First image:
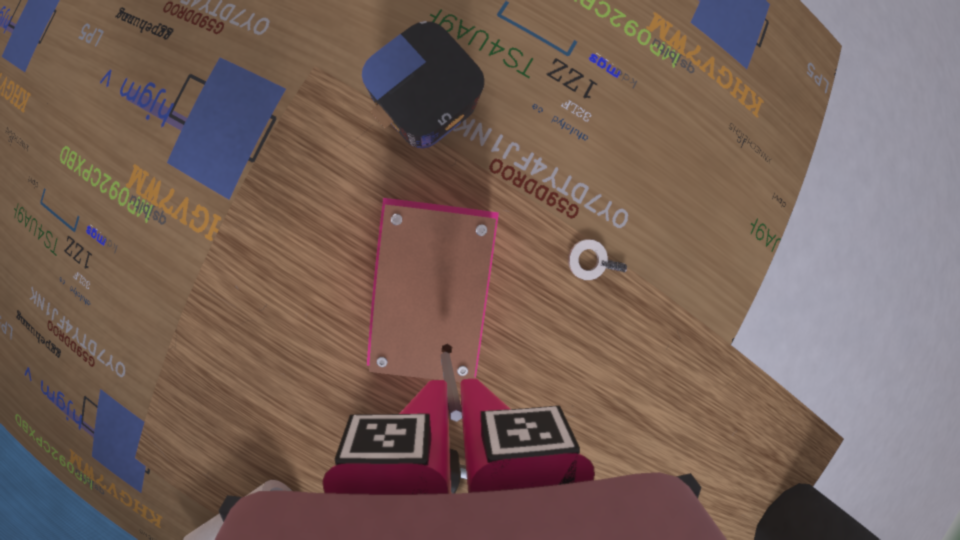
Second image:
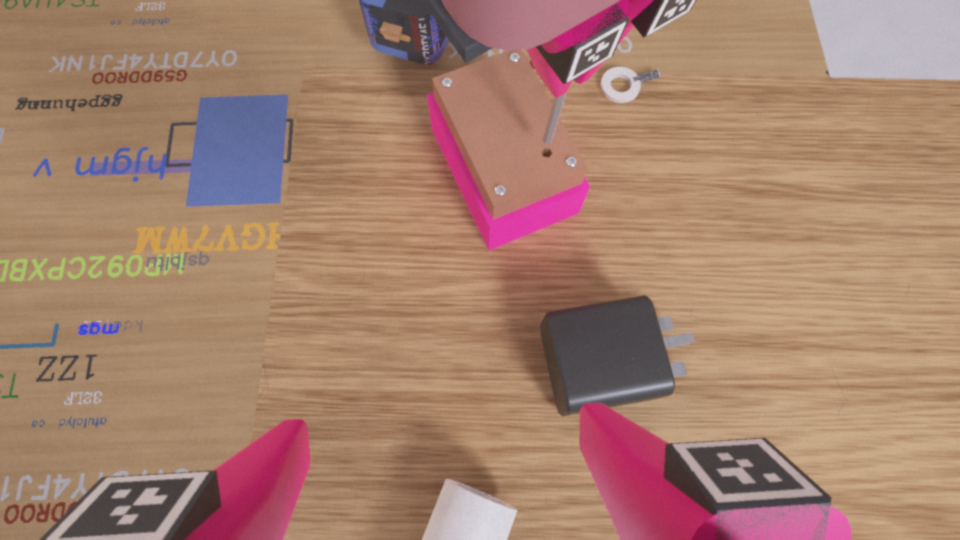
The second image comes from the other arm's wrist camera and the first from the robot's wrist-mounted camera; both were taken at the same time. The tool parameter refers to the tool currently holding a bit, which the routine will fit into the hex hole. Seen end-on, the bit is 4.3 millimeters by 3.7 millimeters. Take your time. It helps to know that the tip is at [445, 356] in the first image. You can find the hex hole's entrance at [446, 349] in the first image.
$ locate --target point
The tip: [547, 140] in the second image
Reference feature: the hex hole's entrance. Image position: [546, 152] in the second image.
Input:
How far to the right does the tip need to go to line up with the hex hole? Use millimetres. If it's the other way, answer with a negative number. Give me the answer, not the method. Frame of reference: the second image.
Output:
1.0

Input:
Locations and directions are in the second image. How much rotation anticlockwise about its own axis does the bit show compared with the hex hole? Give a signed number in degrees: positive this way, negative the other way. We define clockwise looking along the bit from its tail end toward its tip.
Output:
9.2

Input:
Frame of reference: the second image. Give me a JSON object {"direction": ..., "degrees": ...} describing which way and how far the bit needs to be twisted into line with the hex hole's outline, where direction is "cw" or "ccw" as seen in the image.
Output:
{"direction": "cw", "degrees": 9.2}

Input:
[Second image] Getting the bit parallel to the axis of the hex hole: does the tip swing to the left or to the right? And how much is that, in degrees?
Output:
Right, 2.1 deg

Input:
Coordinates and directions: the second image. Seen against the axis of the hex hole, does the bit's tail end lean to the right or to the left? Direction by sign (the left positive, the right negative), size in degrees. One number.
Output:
-2.1
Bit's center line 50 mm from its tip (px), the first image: [455, 412]
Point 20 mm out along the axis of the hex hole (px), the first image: [448, 364]
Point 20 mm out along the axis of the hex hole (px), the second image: [552, 128]
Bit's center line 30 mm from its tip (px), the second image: [559, 99]
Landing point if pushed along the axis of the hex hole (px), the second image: [544, 153]
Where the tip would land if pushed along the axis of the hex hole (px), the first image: [444, 348]

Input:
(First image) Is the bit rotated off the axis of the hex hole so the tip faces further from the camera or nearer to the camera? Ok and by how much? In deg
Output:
Nearer, 1.3 deg
